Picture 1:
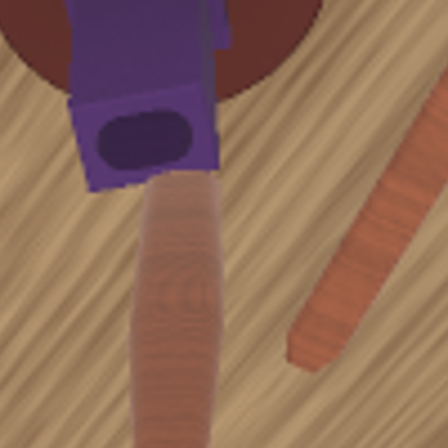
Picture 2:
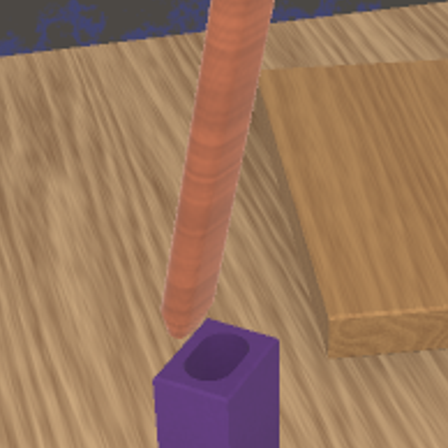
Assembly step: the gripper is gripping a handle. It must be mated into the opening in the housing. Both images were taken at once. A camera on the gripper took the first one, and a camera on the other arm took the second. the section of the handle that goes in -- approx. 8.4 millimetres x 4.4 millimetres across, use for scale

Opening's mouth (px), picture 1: (144, 140)
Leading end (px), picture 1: (183, 182)
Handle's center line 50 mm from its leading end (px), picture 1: (175, 337)
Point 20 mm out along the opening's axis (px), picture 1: (144, 229)
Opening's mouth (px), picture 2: (216, 356)
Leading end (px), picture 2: (183, 326)
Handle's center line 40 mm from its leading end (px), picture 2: (233, 51)
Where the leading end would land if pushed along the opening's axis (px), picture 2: (186, 366)
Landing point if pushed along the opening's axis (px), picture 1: (182, 154)

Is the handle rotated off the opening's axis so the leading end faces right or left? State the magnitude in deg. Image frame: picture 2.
Left, 10 deg

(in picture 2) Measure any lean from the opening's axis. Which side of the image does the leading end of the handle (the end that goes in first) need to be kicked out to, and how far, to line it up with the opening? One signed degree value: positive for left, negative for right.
-10°

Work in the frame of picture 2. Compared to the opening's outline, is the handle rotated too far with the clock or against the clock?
with

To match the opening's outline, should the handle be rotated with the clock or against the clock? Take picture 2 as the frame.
against

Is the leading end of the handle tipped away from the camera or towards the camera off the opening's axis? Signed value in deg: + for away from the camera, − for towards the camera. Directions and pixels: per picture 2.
7

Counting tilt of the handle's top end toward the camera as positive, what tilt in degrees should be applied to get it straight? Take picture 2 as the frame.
-7°

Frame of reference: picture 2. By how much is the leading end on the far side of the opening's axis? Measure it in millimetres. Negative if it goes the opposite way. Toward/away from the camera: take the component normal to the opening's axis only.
-2

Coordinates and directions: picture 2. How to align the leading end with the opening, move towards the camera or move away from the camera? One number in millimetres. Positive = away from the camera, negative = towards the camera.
2

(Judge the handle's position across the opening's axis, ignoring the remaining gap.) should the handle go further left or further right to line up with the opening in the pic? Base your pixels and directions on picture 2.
further right

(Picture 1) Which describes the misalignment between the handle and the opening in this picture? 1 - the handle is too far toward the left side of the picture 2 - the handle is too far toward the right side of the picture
2

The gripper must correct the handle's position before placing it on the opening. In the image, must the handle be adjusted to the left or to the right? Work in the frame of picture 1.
To the left
